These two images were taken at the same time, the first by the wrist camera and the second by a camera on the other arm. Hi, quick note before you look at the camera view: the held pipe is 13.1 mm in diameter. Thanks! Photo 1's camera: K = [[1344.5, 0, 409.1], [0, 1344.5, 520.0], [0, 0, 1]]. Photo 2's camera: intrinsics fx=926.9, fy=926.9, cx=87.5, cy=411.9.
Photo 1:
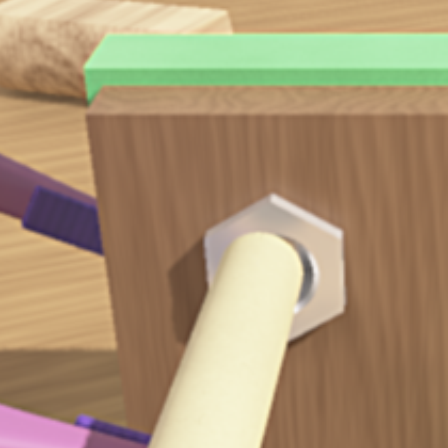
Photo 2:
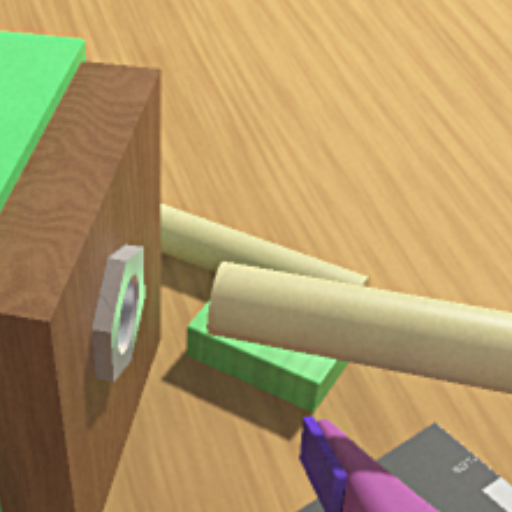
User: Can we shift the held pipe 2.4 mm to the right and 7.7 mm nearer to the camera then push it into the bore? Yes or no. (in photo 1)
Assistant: No. That move goes the wrong way. Tilt the held pipe's tail end 2.2° to the right, pivoting on its tip. Shift the held pipe 2.4 mm to the right and 7.7 mm further from the camera. Then slide it straight in.
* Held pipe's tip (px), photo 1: (261,272)
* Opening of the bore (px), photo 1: (275,275)
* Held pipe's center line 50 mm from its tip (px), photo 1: (210,433)
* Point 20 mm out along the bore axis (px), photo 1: (264,327)
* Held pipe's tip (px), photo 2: (215,298)
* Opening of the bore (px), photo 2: (128,314)
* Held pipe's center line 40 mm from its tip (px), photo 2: (449,342)
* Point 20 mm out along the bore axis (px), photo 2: (233,331)
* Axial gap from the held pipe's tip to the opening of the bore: 16.4 mm
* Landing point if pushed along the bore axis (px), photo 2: (126,284)
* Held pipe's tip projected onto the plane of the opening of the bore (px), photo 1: (270,231)
